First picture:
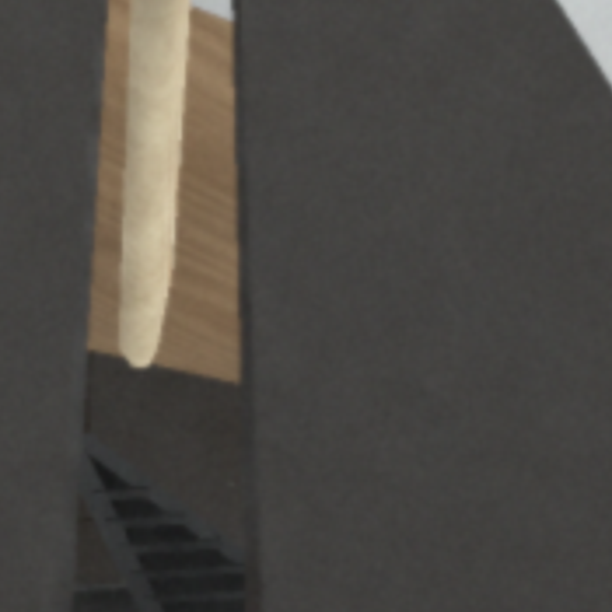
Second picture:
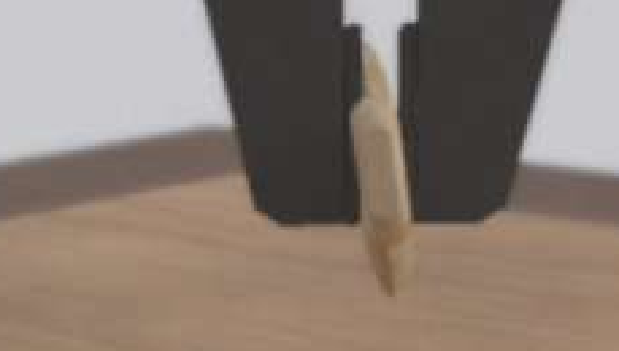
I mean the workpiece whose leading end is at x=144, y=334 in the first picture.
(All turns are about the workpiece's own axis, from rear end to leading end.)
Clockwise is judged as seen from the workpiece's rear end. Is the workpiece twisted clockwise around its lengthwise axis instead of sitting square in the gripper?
yes
